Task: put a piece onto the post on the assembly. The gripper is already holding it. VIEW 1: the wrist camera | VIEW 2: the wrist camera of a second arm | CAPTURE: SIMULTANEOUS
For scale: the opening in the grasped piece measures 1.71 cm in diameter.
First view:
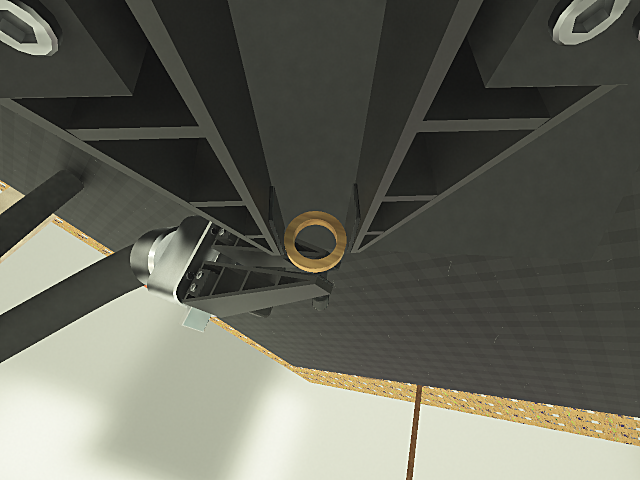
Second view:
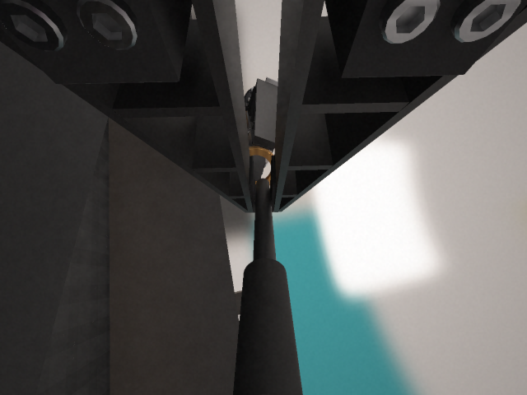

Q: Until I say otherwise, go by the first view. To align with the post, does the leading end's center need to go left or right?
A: Right
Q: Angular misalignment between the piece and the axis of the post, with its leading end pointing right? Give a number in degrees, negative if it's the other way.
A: 0
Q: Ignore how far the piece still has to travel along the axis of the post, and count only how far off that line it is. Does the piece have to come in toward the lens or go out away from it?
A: in
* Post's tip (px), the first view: (321, 262)
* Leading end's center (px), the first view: (315, 243)
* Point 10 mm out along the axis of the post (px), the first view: (321, 255)
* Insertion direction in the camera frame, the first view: [0.00, 0.38, 0.92]
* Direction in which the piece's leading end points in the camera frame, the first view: [0.00, 0.38, 0.92]
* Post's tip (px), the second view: (262, 184)
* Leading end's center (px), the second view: (256, 170)
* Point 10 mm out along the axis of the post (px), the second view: (262, 177)
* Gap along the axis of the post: 11.1 mm
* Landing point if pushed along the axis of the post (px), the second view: (255, 177)
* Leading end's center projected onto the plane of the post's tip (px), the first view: (315, 252)
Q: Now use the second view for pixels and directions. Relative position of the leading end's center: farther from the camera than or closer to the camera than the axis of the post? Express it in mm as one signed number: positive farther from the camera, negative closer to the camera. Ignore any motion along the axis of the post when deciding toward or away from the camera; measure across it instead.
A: -3.7
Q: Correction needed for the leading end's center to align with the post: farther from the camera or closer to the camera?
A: Farther
